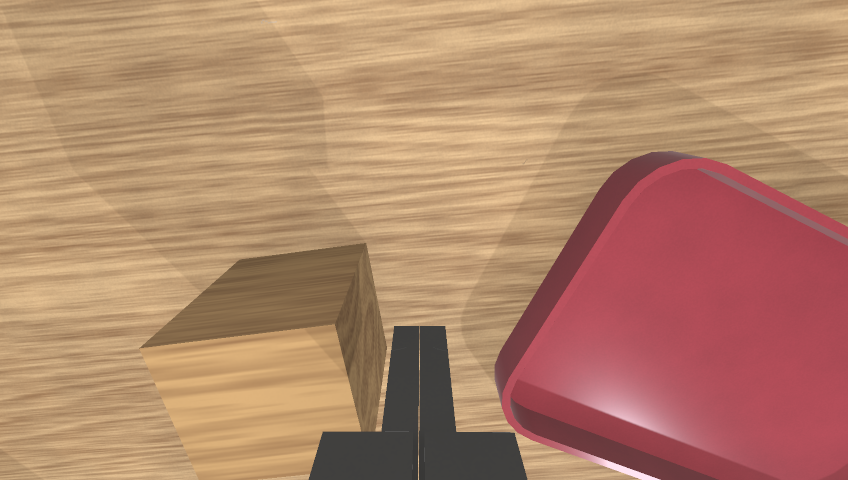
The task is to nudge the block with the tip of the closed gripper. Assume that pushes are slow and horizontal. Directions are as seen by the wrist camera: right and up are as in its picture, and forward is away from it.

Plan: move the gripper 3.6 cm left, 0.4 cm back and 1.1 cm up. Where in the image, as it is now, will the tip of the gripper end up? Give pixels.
[293, 323]

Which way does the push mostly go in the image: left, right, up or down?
left

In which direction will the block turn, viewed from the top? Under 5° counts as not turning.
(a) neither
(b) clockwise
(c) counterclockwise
c
